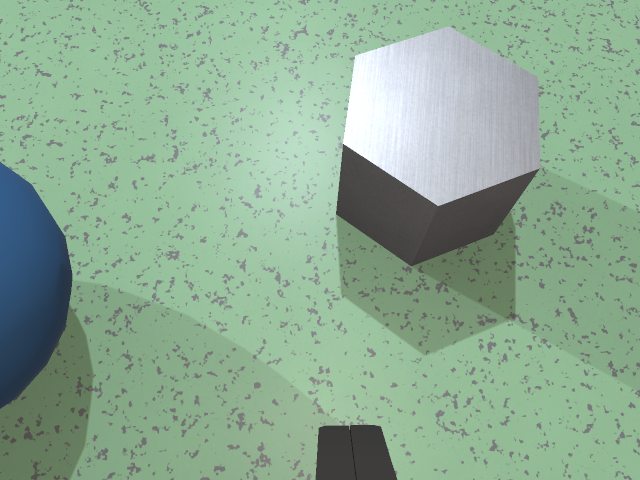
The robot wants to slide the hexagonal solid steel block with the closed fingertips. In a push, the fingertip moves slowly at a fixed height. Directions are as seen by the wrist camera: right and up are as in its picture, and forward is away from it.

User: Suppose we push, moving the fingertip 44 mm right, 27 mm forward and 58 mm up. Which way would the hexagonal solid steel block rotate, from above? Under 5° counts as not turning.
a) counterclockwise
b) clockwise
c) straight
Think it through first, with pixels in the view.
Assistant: The push goes from [349, 431] to [504, 190].
In the view, it goes mostly up.
The center of mass is at [429, 151]. Projected to the push's height, it's at [424, 165].
The push's line passes right of the center of mass.
Pushing up, right of the center of mass, turns it counterclockwise.
Answer: a

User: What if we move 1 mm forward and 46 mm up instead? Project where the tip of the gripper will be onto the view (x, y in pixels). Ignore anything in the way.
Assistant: [348, 235]
